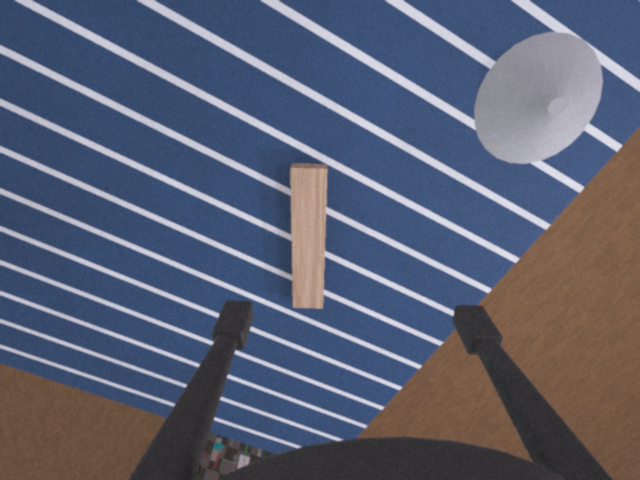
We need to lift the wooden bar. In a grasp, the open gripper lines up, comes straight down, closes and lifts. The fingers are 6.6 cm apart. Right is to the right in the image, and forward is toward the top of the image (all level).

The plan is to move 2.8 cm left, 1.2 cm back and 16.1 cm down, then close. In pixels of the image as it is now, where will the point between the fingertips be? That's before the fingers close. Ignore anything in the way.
(301, 189)

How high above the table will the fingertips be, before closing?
0.4 cm

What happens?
It's held firmly, and lifts cleanly.

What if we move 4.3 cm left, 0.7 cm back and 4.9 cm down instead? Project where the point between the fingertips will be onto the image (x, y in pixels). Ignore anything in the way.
(252, 255)

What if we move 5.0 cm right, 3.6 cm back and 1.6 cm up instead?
(501, 428)

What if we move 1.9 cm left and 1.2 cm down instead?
(298, 290)
